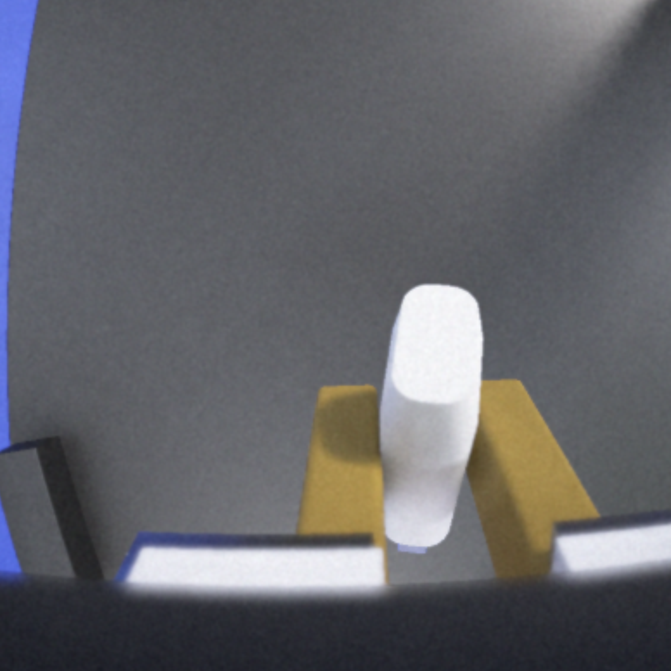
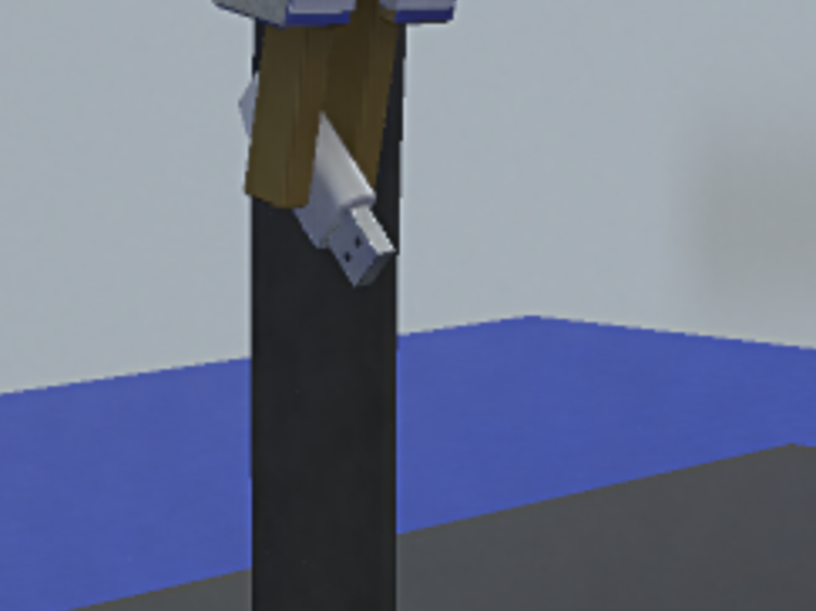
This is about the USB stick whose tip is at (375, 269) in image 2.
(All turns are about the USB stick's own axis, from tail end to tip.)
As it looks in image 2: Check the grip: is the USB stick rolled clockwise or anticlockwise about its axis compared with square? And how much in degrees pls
10 degrees anticlockwise
